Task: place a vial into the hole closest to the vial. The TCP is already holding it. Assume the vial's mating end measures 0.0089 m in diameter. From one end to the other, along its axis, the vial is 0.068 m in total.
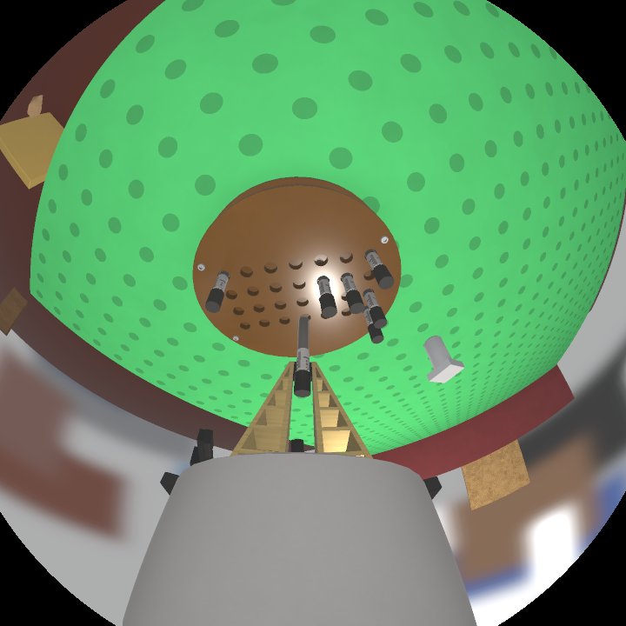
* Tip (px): (303,319)
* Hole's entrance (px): (302,302)
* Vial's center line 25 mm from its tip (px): (303,342)
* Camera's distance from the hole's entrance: 20.1 cm
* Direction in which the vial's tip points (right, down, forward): [0.00, -0.70, 0.72]
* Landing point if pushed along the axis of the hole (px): (302,303)
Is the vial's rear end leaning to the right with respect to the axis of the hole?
No
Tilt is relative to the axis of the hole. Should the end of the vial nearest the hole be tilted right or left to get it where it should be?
left
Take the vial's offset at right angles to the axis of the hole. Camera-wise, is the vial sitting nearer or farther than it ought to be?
farther
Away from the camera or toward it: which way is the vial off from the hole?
away
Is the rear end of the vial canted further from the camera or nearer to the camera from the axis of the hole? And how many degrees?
1° nearer
